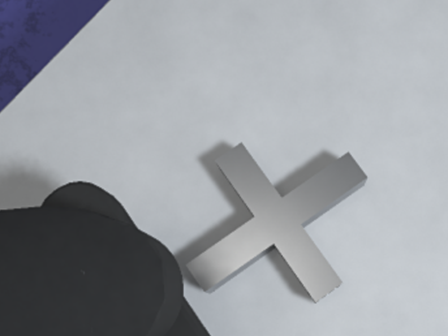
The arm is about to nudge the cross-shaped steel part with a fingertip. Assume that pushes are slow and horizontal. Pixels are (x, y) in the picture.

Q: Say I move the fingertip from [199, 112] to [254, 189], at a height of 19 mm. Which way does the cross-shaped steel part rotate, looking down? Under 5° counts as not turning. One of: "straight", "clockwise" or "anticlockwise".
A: straight
